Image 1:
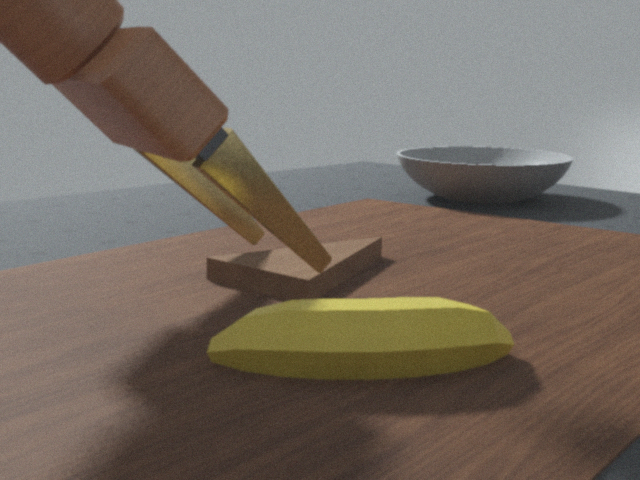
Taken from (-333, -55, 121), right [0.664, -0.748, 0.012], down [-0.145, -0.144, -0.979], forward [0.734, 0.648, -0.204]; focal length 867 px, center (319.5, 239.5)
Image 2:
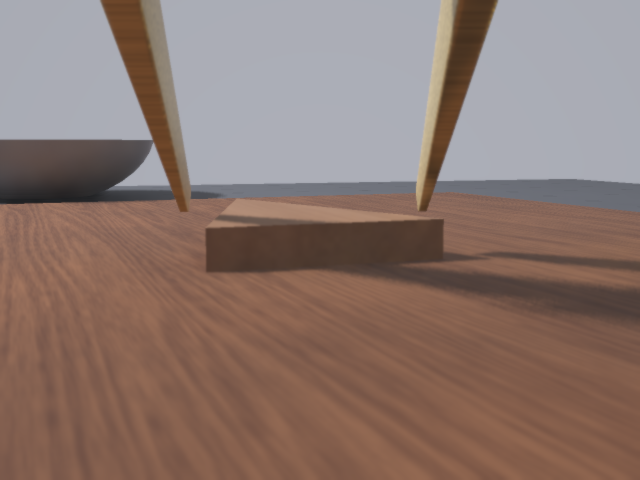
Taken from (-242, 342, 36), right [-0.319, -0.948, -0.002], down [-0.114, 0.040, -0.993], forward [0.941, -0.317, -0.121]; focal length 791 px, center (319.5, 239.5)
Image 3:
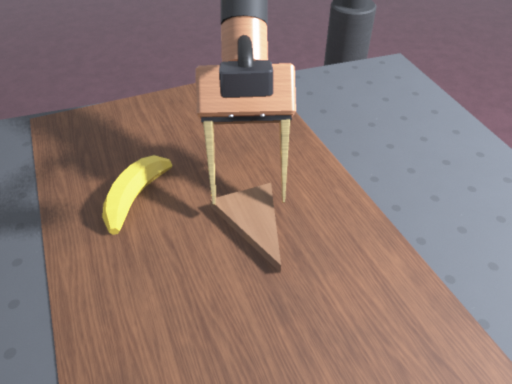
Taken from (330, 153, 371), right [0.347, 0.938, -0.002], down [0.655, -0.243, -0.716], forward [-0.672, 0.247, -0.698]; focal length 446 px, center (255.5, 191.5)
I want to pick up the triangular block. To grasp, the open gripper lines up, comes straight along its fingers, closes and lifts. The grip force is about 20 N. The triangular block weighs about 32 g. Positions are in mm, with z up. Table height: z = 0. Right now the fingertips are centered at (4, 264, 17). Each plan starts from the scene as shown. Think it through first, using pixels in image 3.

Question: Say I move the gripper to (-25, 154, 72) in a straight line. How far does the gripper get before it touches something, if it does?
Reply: Path of the gripper's tip: (248, 204) to (135, 173)
Height above the table: 17 mm to 72 mm
Nothing is in the way.
Answer: All the way

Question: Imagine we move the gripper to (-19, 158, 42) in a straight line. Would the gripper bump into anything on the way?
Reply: Path of the gripper's tip: (248, 204) to (145, 197)
Height above the table: 17 mm to 42 mm
Nothing is in the way.
Answer: No.
